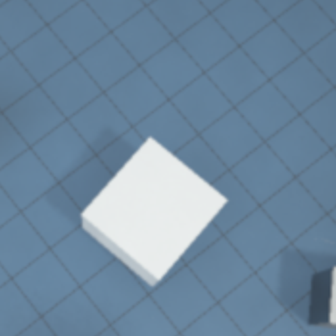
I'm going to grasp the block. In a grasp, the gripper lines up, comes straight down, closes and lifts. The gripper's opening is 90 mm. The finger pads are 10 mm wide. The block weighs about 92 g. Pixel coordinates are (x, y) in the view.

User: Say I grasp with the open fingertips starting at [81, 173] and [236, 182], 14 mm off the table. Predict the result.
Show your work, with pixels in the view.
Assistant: Way in: clear.
The fingers overlap it by 19 mm from their tips.
They meet a corner or a slope.
That's too steep for friction to hold.
Answer: It slips out as the fingers close.
